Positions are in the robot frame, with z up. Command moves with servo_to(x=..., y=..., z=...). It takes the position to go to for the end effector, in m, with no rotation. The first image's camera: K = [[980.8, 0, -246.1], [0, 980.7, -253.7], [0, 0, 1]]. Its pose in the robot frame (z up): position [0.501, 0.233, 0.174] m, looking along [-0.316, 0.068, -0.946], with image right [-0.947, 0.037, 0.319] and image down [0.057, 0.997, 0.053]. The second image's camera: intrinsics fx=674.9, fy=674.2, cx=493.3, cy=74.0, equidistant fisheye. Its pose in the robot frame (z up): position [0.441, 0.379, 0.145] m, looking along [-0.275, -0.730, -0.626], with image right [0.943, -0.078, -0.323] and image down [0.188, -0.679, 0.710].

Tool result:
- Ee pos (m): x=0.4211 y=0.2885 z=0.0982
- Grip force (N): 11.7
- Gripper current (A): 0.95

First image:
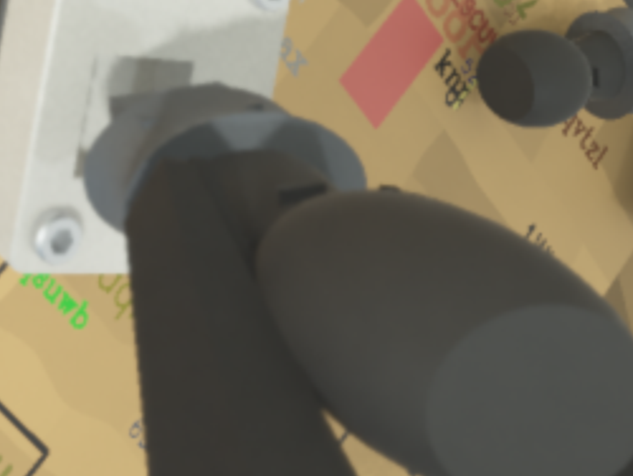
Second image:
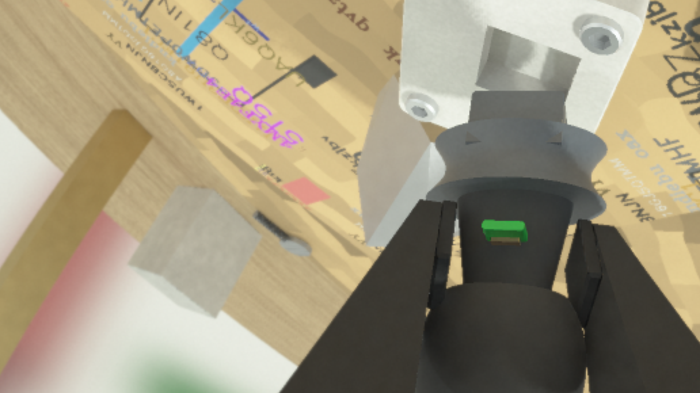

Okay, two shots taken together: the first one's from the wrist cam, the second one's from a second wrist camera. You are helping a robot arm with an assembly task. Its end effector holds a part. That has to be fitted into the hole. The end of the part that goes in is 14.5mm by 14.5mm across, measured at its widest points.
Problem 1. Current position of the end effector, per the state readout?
x=0.4211 y=0.2885 z=0.0982
